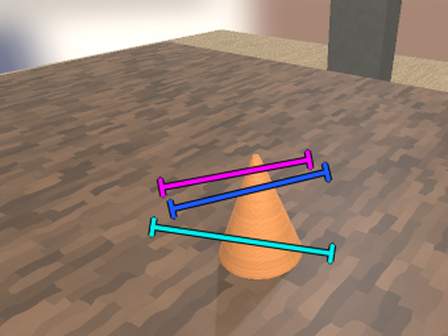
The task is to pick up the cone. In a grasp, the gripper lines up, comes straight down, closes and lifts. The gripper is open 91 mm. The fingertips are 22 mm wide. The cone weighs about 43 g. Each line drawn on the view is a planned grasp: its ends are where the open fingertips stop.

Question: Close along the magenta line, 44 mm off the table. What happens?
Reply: The fingers miss it, and close on air.
